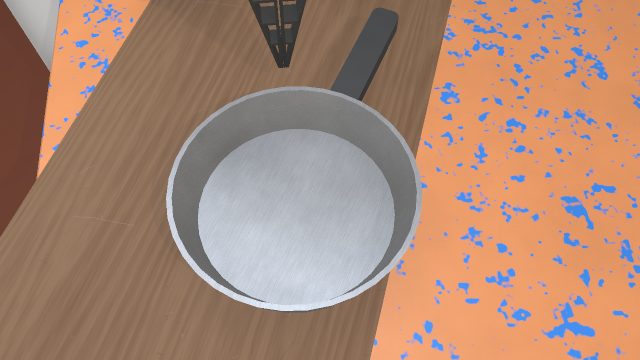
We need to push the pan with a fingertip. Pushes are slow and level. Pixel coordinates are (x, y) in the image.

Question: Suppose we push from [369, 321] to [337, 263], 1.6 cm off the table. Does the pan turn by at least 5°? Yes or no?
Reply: No
